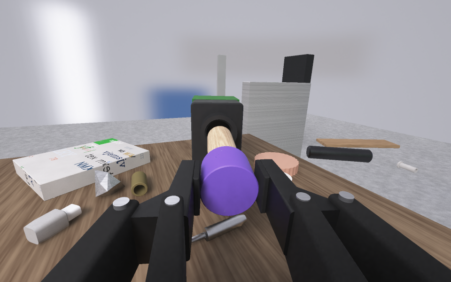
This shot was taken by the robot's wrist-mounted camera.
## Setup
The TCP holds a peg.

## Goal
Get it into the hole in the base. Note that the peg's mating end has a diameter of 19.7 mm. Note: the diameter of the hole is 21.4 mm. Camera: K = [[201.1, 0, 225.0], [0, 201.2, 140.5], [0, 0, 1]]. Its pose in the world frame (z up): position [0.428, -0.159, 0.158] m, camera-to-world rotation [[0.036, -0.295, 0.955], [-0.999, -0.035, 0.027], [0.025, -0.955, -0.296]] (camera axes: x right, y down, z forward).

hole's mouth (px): [219, 133]
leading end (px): [219, 137]
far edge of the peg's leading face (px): [222, 148]
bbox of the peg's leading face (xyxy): [207, 126, 231, 149]
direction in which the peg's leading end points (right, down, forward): [-0.09, -0.34, 0.94]
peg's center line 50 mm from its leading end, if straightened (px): [225, 162]
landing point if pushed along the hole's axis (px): [218, 134]
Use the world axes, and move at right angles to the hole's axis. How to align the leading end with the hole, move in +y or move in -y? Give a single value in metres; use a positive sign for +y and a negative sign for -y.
0.000
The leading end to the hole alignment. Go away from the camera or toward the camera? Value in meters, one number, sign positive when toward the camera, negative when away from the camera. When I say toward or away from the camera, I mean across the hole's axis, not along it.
0.001
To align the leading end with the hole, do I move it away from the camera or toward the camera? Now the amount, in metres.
toward, 0.001 m
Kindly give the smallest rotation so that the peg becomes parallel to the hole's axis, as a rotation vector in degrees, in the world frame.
[0, 3, 0]
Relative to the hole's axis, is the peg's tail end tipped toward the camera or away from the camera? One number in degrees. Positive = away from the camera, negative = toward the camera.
3
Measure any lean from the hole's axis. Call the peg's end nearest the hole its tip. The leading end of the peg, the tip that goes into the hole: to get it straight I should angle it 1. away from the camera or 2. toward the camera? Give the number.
1
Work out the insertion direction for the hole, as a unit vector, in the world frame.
[0.99, 0.13, 0.00]
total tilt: 3°
